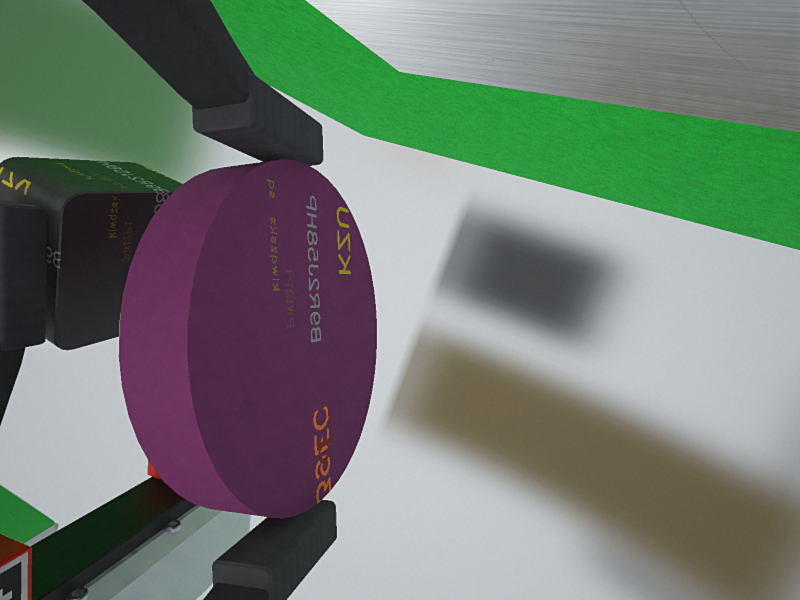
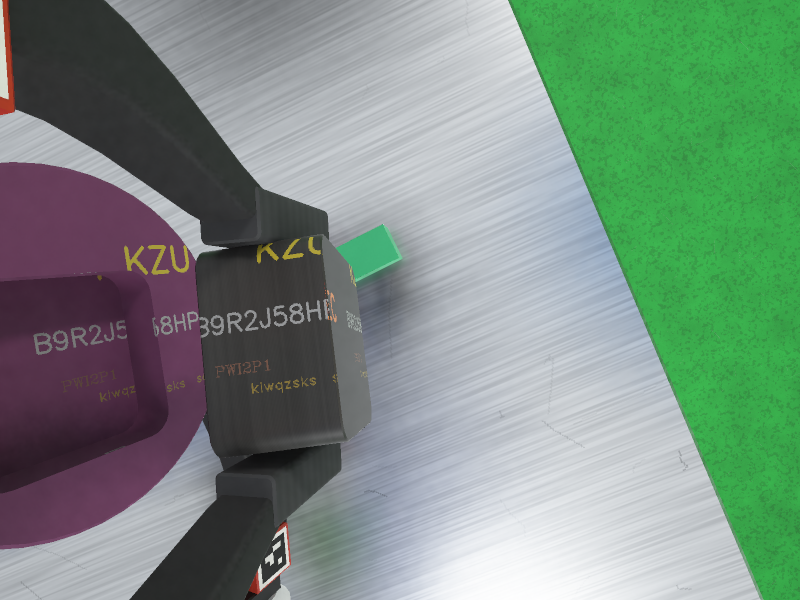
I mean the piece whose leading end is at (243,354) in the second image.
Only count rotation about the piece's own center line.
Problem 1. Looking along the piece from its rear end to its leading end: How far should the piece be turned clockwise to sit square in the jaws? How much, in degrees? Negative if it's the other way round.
-8

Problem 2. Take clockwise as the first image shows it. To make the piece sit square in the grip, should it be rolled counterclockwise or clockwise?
Clockwise

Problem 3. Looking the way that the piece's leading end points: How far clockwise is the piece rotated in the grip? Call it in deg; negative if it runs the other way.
8
